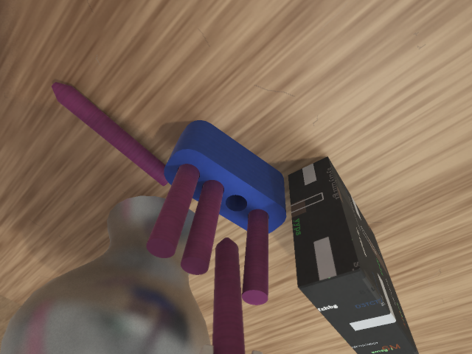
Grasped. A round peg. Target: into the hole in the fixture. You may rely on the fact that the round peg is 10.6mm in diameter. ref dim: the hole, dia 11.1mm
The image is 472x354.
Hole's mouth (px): [236, 203]
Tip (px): [226, 240]
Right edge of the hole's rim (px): [247, 204]
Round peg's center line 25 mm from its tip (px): [227, 280]
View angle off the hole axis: 41°
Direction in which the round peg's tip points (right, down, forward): [-0.03, -0.49, 0.87]
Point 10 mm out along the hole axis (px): [234, 216]

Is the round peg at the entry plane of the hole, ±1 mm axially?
No
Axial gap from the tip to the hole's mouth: 18.3 mm
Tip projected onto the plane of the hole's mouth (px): [230, 213]

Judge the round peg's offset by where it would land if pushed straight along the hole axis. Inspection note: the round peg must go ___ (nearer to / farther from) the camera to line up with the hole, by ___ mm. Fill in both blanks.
Nearer to, 7.9 mm

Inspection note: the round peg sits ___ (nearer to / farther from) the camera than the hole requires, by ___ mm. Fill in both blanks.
Farther from, 7.9 mm

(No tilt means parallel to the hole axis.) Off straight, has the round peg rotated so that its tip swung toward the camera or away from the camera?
Away from the camera

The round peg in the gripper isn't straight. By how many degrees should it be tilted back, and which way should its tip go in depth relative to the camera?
8°, tip toward the camera

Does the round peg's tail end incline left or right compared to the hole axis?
Right

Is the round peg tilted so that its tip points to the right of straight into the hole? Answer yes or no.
no
